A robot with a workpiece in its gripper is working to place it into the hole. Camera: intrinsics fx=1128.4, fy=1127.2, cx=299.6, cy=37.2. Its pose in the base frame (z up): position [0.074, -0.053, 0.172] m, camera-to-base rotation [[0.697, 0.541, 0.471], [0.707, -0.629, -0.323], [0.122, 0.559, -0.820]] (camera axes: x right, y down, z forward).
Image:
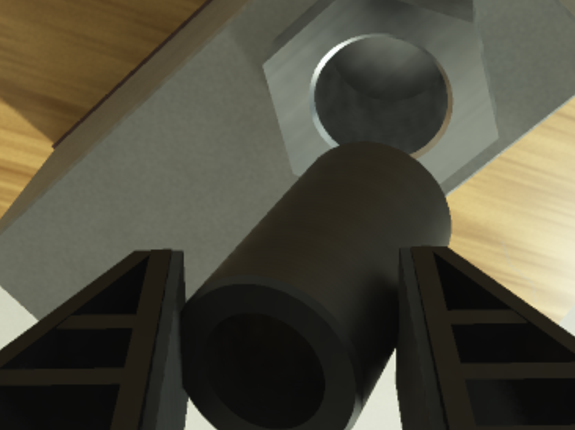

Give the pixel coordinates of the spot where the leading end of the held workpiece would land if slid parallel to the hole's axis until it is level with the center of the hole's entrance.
(389, 99)

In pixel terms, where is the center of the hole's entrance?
(380, 101)

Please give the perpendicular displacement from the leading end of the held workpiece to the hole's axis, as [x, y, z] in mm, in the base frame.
[-0.5, -1.2, -0.2]

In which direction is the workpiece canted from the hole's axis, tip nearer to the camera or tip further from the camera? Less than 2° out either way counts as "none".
none

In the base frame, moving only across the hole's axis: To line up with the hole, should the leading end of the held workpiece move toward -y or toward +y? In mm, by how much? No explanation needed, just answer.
-y, 1.2 mm

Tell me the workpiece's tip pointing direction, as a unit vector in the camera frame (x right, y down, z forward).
[0.35, -0.28, 0.89]

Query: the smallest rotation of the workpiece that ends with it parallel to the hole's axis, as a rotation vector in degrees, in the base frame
[-7, 11, -3]

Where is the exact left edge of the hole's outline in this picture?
(314, 91)

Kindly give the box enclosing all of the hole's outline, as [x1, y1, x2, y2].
[314, 38, 447, 161]

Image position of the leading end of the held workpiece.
(372, 216)

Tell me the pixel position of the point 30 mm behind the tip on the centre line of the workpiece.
(264, 370)

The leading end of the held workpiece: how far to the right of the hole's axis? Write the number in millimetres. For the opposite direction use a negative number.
+1.2

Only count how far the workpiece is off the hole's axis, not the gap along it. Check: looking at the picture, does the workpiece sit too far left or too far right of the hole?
Too far right

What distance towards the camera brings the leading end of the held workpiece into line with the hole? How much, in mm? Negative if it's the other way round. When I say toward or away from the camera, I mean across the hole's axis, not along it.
-0.5

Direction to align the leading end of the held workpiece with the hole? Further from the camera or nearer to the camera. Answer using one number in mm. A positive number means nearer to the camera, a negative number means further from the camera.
-0.5

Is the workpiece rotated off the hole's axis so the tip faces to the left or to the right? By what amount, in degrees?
right, 13°

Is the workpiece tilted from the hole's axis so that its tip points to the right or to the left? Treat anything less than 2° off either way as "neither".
right
